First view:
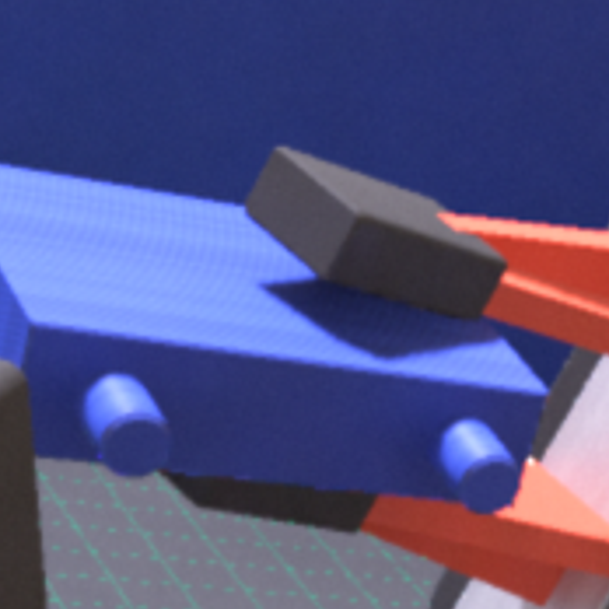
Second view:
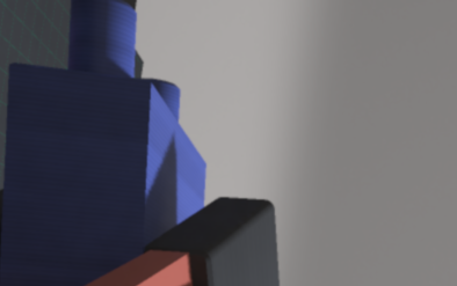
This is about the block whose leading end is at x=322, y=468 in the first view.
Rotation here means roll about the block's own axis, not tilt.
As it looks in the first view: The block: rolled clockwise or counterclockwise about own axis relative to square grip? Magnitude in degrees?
counterclockwise, 15°

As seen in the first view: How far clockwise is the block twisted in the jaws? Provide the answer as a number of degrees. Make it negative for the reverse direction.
-15

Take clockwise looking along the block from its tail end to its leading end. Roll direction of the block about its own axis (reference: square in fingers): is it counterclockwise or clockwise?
clockwise
